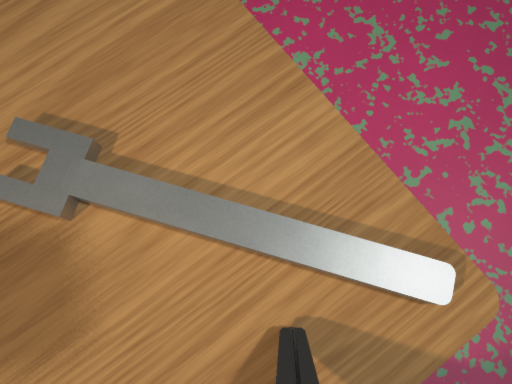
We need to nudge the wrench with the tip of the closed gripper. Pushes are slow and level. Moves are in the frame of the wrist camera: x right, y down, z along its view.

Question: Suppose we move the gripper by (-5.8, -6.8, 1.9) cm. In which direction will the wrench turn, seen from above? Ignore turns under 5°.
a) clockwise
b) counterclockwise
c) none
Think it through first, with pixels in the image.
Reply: The push goes from (291, 331) to (142, 145).
In the image, it goes mostly up.
The center of mass is at (193, 212).
The push's line passes through the center of mass.
Pushing up, through the center of mass, slides it with almost no turn.
Answer: c
